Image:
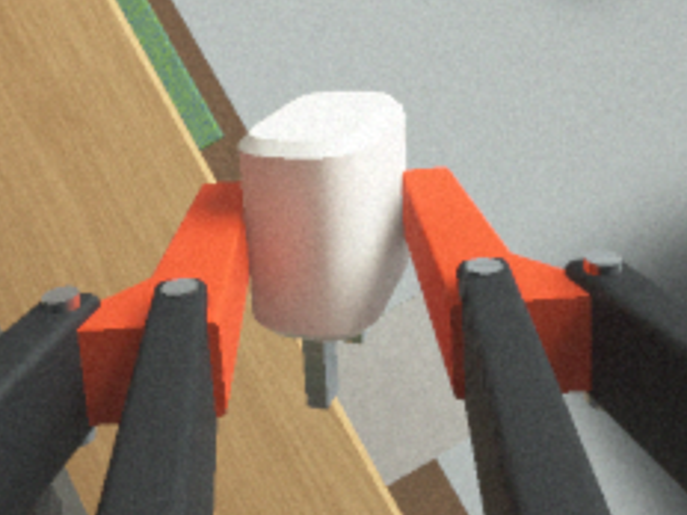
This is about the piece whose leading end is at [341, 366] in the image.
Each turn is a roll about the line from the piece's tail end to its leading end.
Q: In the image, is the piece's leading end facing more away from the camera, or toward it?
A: Away

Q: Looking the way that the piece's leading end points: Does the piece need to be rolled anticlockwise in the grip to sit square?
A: Yes
